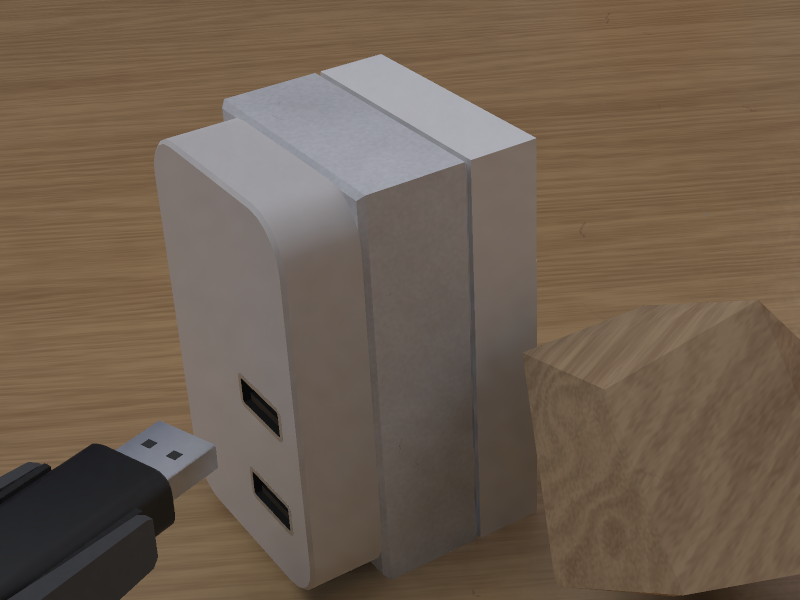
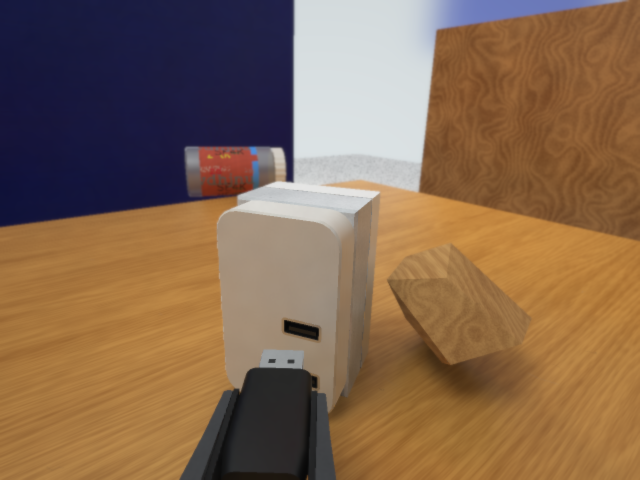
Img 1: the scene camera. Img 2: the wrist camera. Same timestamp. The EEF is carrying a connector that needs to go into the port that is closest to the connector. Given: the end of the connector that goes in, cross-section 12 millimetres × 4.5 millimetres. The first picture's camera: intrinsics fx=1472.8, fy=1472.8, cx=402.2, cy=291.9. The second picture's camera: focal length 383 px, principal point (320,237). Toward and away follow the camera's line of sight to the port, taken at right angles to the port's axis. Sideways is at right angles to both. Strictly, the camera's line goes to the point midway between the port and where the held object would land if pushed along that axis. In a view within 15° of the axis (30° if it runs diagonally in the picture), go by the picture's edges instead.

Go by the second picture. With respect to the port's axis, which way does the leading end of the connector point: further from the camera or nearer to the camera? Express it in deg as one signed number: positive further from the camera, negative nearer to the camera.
13
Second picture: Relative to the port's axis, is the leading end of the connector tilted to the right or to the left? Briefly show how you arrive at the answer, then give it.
Leading end at (283,356)
30 mm back along its center line: (270,436)
If it were straight, that would be at (223,431)
The difference has a component of 39.2 px to the right
At about 4.54 px/mm, that's 39.2 / 4.54 = 8.6 mm
Its rear end leans asin(8.6 / 30) = 17° that way, so its leading end points to the left
=> Left
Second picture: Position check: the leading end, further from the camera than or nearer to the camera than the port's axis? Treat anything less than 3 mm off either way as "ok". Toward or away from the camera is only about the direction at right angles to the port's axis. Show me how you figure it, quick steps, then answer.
The second picture: leading end at (283,356), port at (301,330)
The first picture: leading end at (189,443), port at (260,407)
Let g be the gap along the axis, d the offset away from the second picture's camera, and s the offset to the right in the second picture
s ≈ 0.8 mm
In the second picture it looks 9.0 mm out along the axis: 0.64 g + 0.77 d = 9.0
In the first picture it looks 12.2 mm out along the axis: 0.94 g + 0.32 d - 0.12 s = 12.2
Solving: g = 12.7 mm, d = 1.1 mm
=> ok
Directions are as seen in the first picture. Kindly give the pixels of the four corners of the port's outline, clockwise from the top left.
(240,377), (277,412), (280,438), (243,401)
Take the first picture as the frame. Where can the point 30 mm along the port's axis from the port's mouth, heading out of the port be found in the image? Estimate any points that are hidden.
(82,477)
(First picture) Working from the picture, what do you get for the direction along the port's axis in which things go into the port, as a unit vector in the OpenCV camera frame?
[0.84, -0.31, 0.45]
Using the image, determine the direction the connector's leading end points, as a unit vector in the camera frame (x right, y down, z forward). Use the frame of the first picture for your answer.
[0.59, -0.41, 0.69]
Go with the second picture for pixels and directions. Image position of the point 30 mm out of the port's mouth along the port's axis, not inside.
(252,389)
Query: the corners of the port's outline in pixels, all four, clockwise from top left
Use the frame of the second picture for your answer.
(284,319), (319,327), (318,340), (284,332)
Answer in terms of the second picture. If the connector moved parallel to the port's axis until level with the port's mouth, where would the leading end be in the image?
(300,334)
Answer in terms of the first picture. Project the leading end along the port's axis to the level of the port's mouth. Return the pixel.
(261,414)
